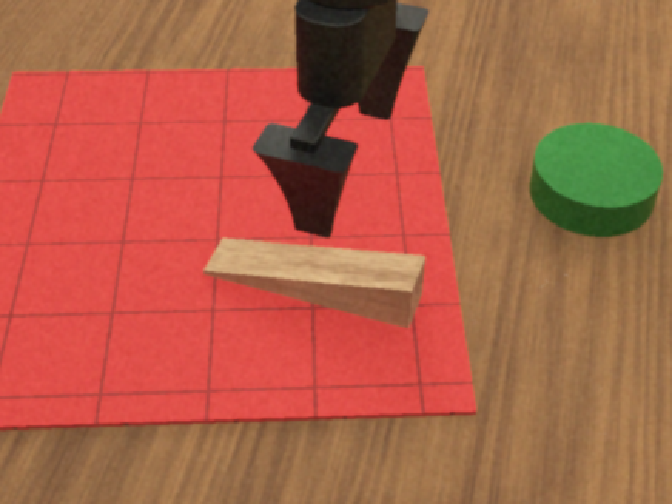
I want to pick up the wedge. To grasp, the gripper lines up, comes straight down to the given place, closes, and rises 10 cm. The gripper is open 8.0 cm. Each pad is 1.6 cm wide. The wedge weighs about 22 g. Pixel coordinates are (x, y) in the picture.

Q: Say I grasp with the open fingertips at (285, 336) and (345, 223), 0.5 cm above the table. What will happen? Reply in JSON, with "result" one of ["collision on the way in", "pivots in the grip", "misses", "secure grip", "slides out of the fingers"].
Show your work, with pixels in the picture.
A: Way in: clear.
The fingers overlap it by 1.2 cm from their tips.
Width at the pads: 2.3 cm
Once gripped, the pads press on it head-on.
Weight: about 22 g
Center of mass: (339, 278), 1.2 cm horizontally from the middle of where it's gripped
The pads can hold that.
Answer: {"result": "secure grip"}
